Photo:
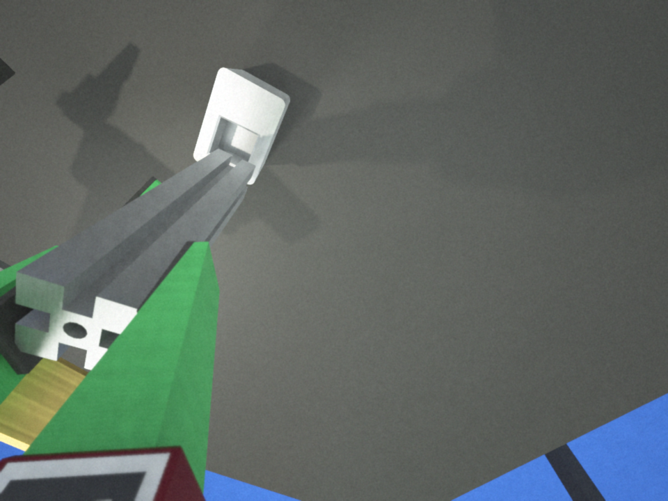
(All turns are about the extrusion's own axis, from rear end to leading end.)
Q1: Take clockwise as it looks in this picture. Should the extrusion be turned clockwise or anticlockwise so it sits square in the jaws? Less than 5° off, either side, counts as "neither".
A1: anticlockwise

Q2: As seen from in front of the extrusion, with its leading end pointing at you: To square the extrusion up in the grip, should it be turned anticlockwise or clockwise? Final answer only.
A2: clockwise

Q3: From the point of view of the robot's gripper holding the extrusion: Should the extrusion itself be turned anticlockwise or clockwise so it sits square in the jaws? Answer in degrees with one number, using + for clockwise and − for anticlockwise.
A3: -25.9
